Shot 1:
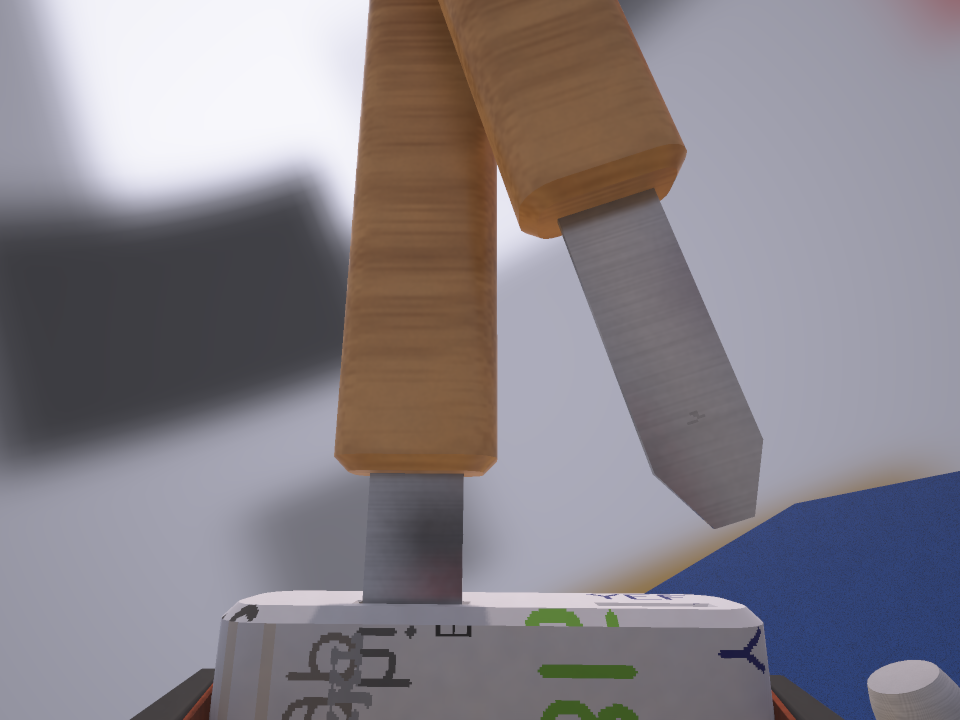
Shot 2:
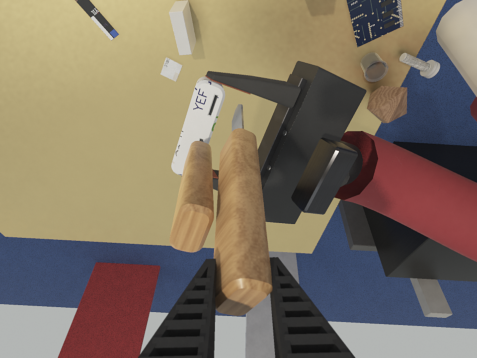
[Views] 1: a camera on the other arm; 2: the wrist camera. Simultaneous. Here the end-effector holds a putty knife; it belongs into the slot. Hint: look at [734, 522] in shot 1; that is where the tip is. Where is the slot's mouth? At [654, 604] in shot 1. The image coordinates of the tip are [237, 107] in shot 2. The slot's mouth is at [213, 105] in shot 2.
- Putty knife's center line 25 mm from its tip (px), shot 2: [237, 127]
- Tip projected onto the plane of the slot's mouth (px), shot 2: [235, 104]
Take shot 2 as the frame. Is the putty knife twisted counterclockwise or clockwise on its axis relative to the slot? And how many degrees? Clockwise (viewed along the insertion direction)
4° clockwise
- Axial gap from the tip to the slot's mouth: 10.7 mm
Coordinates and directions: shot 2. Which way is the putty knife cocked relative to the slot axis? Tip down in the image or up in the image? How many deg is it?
17° up
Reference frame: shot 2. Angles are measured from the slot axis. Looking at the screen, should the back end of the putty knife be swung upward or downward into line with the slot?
upward
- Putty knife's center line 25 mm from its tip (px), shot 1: [655, 328]
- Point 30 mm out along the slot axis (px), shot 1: [639, 390]
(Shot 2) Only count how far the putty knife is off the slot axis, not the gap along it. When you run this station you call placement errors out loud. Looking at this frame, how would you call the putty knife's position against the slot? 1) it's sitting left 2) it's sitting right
2
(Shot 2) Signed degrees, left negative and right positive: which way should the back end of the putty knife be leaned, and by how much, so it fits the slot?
+5°
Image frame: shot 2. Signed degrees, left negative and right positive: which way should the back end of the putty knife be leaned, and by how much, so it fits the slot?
+5°
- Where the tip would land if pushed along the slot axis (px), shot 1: [745, 622]
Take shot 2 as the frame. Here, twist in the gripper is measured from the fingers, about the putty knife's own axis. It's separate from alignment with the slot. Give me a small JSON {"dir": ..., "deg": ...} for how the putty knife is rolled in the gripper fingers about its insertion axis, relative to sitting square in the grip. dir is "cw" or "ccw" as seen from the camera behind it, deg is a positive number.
{"dir": "cw", "deg": 28}
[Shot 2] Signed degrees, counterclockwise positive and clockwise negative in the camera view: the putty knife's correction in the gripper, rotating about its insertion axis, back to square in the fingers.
28°
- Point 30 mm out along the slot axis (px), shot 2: [214, 114]
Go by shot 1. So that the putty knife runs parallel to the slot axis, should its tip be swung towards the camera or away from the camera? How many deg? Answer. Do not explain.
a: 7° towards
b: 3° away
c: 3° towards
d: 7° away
a
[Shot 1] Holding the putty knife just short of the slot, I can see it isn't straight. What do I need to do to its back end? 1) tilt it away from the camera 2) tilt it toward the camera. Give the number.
1
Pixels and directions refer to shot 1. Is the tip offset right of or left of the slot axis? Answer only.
Right
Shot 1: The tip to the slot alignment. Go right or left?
Left
